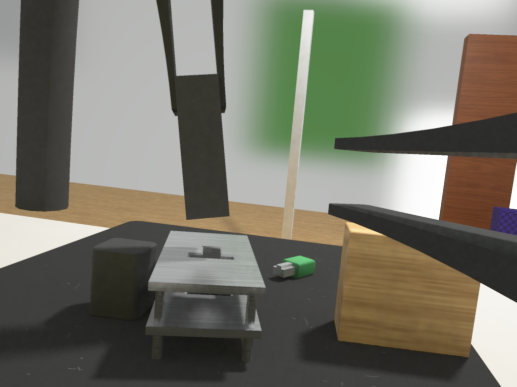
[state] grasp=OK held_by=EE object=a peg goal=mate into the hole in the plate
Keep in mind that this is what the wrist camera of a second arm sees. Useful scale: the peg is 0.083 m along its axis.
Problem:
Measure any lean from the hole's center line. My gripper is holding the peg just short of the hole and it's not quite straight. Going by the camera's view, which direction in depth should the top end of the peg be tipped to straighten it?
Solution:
Toward the camera

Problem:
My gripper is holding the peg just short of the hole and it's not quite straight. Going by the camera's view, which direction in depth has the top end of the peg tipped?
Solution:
Away from the camera

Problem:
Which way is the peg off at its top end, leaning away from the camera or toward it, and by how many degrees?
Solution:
Away from the camera, 6°

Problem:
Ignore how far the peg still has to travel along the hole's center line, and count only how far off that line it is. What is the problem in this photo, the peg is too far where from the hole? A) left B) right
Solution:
A

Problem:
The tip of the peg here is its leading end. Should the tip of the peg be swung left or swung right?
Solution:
It should be swung left.

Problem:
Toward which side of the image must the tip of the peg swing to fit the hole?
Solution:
Left
